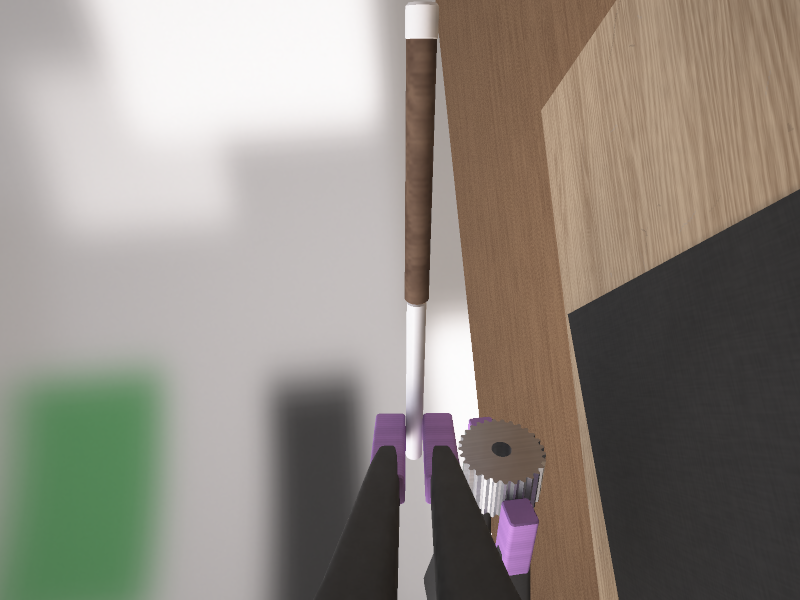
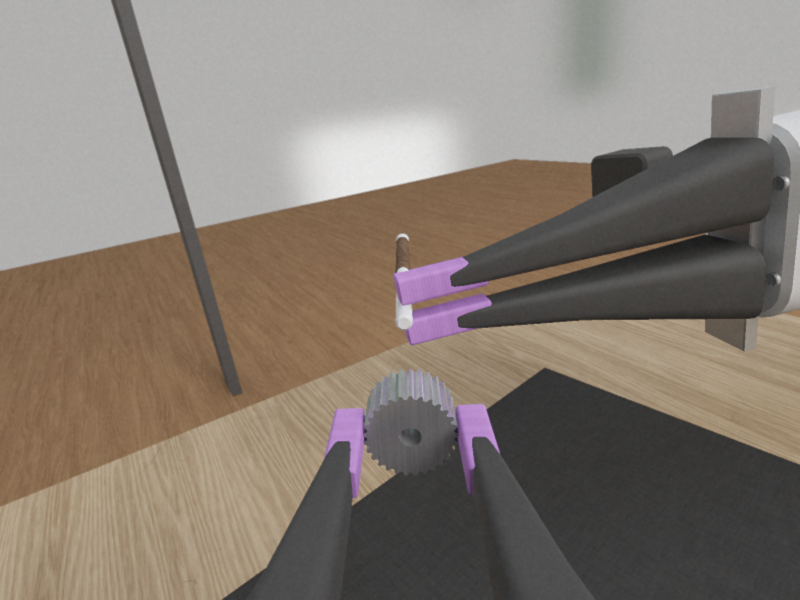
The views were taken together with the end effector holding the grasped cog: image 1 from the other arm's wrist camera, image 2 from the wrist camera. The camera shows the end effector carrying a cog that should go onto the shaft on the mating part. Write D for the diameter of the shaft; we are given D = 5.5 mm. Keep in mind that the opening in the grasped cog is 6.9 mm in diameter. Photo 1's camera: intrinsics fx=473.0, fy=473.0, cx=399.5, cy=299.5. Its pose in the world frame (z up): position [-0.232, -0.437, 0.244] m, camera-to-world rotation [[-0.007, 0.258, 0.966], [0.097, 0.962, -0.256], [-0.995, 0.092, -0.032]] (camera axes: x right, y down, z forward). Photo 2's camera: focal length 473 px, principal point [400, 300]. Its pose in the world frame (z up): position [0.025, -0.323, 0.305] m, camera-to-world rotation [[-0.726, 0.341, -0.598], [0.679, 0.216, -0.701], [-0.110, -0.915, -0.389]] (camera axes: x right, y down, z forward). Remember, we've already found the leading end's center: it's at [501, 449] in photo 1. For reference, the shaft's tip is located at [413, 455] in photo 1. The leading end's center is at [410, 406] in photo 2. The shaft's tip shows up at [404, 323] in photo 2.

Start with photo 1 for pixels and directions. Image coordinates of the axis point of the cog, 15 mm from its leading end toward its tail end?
[498, 479]
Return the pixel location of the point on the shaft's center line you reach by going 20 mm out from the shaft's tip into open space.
[412, 496]
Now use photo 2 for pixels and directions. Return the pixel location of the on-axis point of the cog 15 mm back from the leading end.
[410, 434]
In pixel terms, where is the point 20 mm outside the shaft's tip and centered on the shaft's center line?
[404, 349]
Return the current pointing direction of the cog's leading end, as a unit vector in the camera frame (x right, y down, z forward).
[0.01, -0.36, 0.93]
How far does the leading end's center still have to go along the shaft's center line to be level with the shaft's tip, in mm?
0.6 mm
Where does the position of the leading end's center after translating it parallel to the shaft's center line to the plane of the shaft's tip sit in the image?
[410, 405]
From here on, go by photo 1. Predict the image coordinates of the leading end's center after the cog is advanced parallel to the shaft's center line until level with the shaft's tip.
[501, 447]
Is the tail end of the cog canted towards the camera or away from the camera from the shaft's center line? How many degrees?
Away, 1°
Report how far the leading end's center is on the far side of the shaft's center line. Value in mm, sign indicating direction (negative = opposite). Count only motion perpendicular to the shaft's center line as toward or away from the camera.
8.3
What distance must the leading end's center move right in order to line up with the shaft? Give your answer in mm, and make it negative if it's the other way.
-29.3
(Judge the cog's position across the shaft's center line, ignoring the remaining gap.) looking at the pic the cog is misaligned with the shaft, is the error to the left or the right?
to the right
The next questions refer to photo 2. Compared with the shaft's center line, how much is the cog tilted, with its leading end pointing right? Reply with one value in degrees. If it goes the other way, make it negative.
1
